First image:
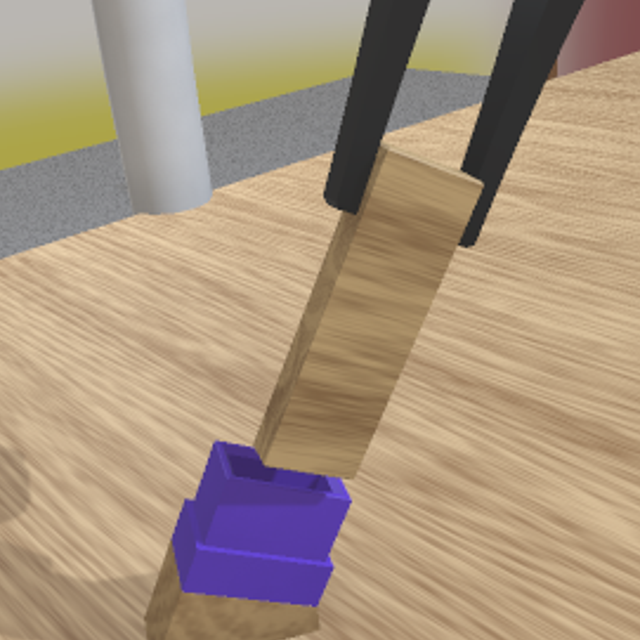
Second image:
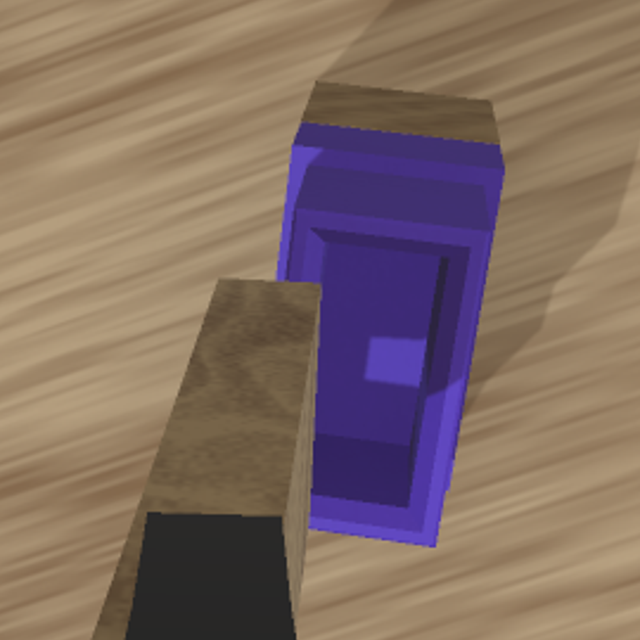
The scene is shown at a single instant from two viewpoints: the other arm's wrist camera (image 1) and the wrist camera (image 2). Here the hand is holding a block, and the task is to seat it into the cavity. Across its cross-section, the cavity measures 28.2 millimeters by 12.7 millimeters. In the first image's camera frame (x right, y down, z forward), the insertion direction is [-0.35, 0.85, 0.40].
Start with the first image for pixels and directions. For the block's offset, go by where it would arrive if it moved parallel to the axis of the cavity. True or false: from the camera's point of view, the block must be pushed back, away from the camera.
True
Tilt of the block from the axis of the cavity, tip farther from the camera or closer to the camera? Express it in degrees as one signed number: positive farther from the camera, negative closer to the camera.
-1
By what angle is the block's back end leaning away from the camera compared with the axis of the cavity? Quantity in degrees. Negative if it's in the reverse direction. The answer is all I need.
1
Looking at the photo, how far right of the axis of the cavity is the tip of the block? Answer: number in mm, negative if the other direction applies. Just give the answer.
4.3
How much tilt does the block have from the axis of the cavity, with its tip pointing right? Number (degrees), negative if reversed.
-1
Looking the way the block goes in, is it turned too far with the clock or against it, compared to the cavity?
Against it
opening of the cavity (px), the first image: [283, 469]
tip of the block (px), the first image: [303, 464]
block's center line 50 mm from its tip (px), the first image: [377, 283]
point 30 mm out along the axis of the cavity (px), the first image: [321, 370]
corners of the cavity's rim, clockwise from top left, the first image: [229, 448], [324, 465], [337, 490], [238, 473]
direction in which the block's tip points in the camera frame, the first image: [-0.36, 0.85, 0.37]
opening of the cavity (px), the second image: [367, 384]
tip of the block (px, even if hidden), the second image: [265, 400]
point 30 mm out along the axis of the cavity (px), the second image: [355, 500]
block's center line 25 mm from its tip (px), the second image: [242, 506]
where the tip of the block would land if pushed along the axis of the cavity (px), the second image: [272, 374]
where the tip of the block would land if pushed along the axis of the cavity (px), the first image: [293, 489]
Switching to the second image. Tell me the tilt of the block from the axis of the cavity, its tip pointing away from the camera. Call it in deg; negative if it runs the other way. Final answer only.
-1
